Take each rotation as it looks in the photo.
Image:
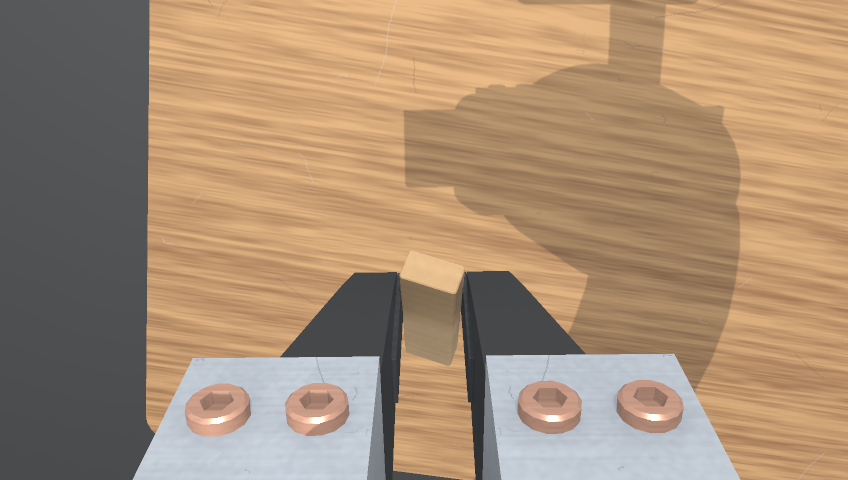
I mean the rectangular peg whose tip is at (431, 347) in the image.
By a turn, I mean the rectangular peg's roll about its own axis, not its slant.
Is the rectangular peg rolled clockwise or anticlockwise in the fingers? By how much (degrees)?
19 deg clockwise
